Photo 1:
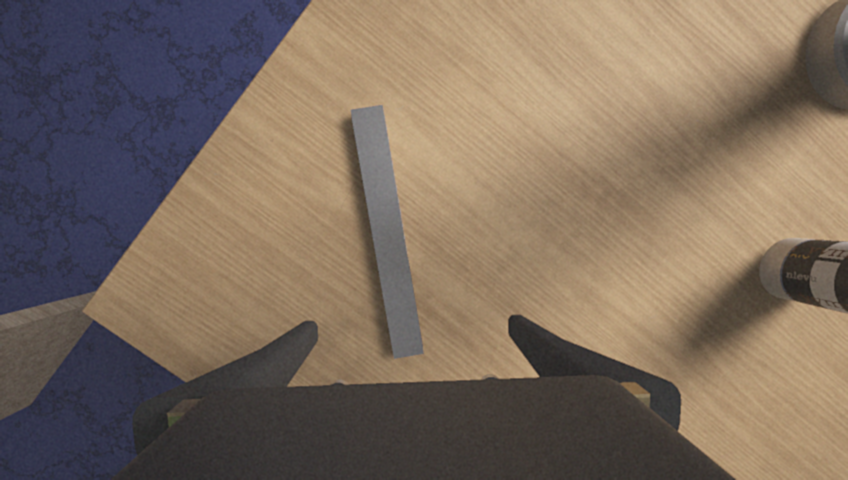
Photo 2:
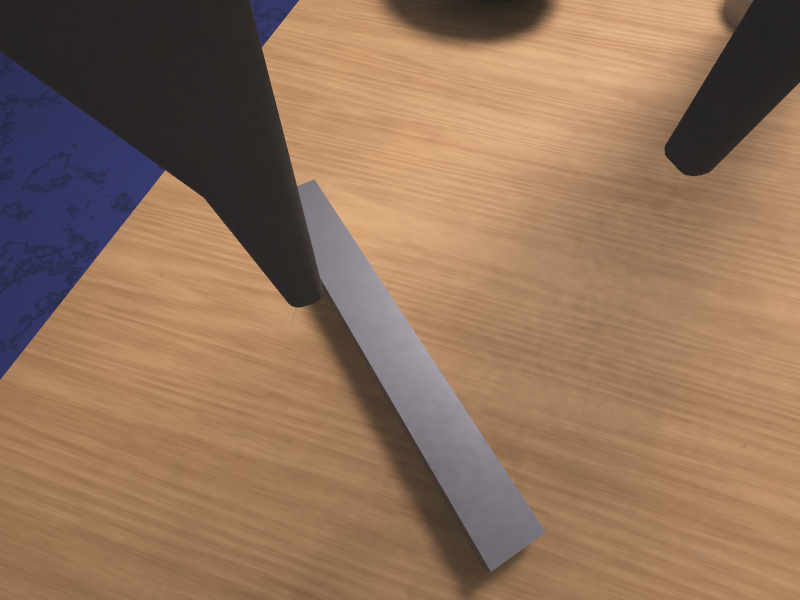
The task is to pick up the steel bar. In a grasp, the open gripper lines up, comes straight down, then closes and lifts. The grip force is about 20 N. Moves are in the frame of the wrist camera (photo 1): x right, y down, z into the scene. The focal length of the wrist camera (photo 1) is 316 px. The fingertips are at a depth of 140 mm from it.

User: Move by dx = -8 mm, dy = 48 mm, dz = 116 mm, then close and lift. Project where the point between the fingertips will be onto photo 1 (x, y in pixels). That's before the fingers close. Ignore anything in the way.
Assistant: (408, 347)

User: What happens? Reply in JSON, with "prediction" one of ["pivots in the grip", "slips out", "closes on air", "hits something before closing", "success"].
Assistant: {"prediction": "pivots in the grip"}

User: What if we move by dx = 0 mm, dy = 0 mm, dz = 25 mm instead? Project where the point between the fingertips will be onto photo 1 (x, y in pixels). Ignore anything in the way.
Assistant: (415, 315)

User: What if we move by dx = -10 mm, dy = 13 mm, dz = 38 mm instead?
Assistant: (397, 332)

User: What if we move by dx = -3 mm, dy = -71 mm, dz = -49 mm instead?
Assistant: (396, 129)

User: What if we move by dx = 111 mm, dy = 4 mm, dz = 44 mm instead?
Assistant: (606, 314)
